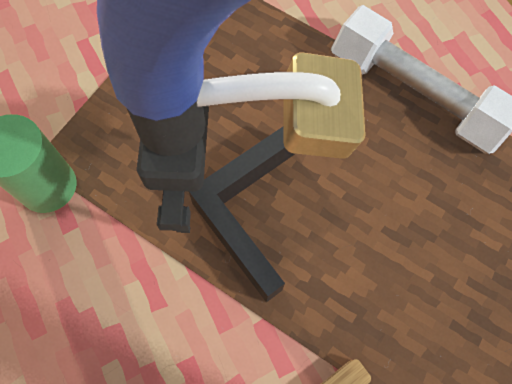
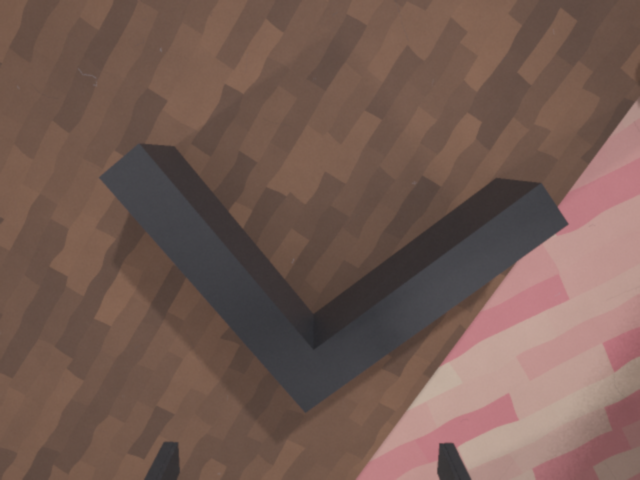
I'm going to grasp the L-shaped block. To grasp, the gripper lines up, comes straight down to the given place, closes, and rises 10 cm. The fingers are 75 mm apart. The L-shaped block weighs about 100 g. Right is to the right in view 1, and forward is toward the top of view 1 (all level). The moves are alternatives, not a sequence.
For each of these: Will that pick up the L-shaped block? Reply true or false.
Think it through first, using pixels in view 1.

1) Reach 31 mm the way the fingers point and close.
Open fingertips: (188, 238) and (194, 153)
Their height above the table: 28 mm
Way in: clear.
The fingers overlap it by 6 mm from their tips.
They meet a corner or a slope.
That's too steep for friction to hold.
Answer: false

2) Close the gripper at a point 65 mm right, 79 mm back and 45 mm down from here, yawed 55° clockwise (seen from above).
Open fingertips: (229, 318) and (306, 267)
Their height above the table: 14 mm
Way in: clear.
The fingers overlap it by 20 mm from their tips.
Width at the pads: 16 mm
Once gripped, the pads press on it head-on.
Weight: about 100 g
Center of mass: (243, 206), 76 mm horizontally from the middle of where it's gripped
The pads can hold that.
Answer: true

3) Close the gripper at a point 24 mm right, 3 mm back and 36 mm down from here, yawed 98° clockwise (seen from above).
Open fingertips: (177, 192) and (264, 208)
Their height above the table: 23 mm
Way in: clear.
The fingers overlap it by 11 mm from their tips.
Width at the pads: 29 mm
Once gripped, the pads press on it about 20° from head-on.
Weight: about 100 g
Center of mass: (243, 206), 31 mm horizontally from the middle of where it's gripped
The pads can hold that.
Answer: true
